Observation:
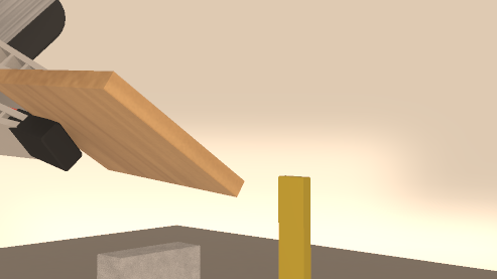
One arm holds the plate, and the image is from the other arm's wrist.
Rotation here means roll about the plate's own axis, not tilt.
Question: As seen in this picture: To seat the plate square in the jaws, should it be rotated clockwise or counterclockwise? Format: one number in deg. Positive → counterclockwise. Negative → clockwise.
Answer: -13

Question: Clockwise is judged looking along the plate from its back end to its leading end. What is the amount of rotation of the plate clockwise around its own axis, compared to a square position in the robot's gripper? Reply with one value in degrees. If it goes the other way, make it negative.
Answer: 13

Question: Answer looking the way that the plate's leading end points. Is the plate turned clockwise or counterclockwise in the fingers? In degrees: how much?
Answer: Clockwise, 13 degrees

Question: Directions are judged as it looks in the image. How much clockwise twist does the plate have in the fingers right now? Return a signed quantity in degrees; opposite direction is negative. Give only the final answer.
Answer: -13
